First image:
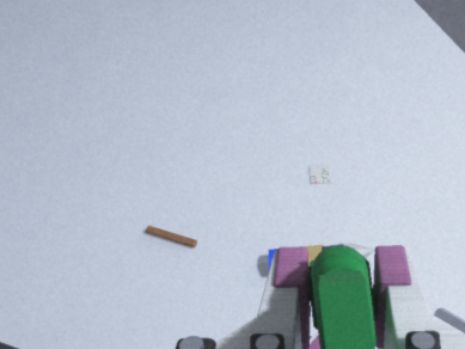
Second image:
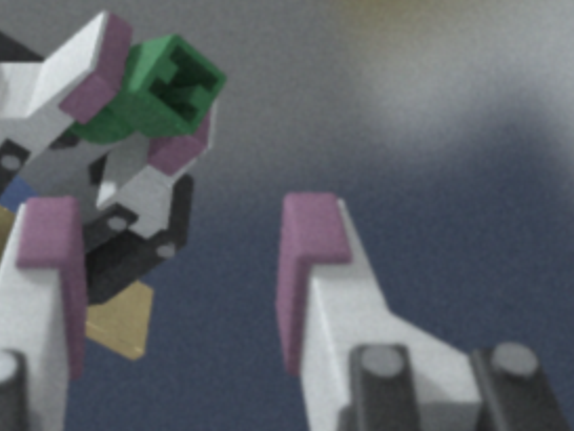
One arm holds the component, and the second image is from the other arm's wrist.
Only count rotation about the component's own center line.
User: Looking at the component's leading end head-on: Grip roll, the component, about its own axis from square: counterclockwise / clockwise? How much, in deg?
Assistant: clockwise, 6°

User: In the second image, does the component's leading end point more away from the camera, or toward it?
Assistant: toward

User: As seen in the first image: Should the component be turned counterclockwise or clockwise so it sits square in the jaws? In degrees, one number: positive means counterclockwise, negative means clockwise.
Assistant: -6

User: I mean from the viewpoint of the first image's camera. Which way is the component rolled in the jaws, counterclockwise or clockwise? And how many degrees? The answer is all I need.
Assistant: counterclockwise, 6°

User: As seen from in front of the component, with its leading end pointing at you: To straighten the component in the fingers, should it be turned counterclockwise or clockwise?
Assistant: counterclockwise
